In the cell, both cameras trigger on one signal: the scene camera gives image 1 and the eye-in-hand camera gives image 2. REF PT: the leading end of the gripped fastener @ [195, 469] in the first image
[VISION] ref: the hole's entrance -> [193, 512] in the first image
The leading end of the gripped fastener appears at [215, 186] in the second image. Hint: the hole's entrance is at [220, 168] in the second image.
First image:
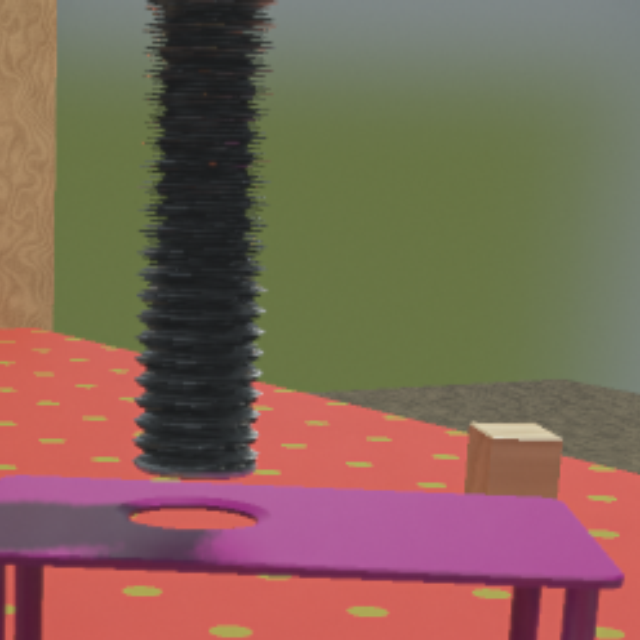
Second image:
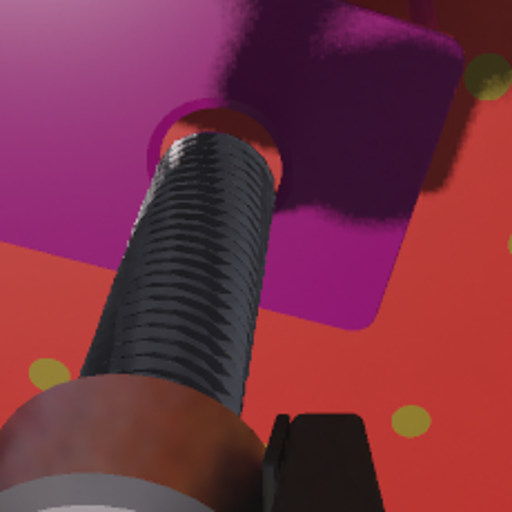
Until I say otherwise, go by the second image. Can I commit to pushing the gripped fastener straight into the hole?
Yes. It's lined up and straight, so slide it straight in.

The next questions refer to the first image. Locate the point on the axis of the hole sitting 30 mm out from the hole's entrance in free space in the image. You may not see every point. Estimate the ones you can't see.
[199, 319]

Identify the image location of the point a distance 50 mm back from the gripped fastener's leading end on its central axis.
[206, 137]

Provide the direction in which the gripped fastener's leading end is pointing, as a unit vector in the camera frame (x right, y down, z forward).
[-0.04, 0.96, 0.27]

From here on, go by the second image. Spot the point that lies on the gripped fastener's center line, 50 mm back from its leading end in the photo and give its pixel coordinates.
[173, 351]

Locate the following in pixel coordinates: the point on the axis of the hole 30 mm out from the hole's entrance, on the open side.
[198, 252]

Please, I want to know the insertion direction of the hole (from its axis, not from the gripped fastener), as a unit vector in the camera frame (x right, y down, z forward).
[-0.03, -0.59, 0.81]

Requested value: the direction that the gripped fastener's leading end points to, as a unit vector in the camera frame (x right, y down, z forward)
[-0.03, -0.59, 0.81]

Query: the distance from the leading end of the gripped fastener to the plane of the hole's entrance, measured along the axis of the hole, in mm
6.9 mm

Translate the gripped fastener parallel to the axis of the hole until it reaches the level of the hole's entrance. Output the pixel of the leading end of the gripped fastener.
[220, 168]

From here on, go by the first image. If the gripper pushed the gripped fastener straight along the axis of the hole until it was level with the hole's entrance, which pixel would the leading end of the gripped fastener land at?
[193, 512]

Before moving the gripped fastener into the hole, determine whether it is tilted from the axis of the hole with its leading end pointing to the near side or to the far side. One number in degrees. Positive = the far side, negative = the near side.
0
